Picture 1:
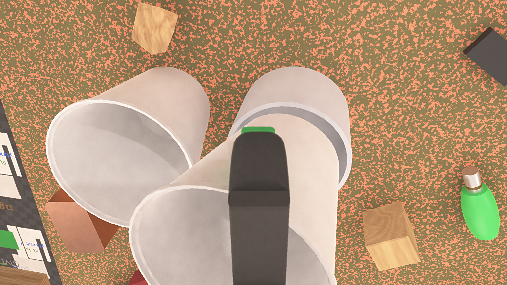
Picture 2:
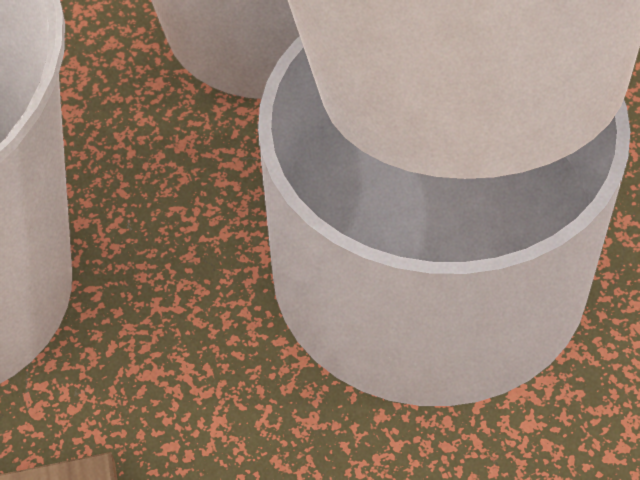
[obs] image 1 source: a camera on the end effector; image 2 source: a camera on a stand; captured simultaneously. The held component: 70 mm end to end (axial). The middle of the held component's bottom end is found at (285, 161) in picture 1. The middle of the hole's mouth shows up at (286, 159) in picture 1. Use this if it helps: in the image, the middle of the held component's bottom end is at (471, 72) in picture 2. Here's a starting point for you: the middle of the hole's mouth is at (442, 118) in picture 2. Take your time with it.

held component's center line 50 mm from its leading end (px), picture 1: (246, 235)
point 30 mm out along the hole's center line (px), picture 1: (279, 198)
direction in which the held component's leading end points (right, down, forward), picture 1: [0.34, -0.50, 0.80]
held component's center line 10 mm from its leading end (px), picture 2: (470, 22)
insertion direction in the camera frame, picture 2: [0.02, 0.56, 0.83]
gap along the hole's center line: 9 mm
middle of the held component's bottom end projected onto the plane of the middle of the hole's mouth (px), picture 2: (467, 108)
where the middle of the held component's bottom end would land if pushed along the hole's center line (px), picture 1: (286, 151)
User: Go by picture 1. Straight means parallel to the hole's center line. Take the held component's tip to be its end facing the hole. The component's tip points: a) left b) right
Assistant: b
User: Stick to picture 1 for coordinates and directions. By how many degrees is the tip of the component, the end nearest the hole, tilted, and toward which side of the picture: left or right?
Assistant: 10.2° to the right
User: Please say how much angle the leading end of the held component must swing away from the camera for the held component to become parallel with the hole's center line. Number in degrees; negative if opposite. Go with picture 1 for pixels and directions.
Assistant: 1.5
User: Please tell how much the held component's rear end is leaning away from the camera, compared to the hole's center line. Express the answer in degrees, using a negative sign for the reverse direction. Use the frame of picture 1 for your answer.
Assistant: 1.5
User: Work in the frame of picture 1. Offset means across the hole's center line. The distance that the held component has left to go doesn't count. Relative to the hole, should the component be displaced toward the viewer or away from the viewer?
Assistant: Away from the viewer
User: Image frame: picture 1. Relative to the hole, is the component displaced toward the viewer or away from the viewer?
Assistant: Toward the viewer
